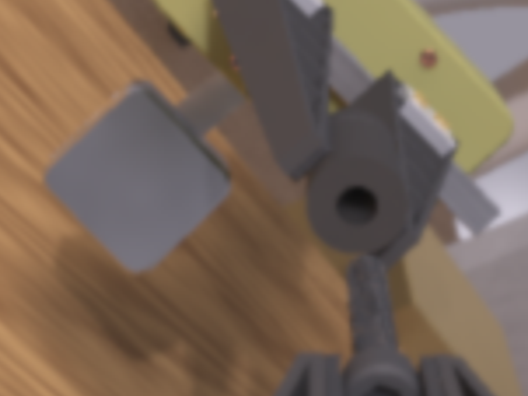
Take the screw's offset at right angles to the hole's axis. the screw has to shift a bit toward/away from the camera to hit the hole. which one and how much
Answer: toward, 2 mm
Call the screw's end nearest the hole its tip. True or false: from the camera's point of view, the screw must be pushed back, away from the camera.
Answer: False
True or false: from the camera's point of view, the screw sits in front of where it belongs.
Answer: False
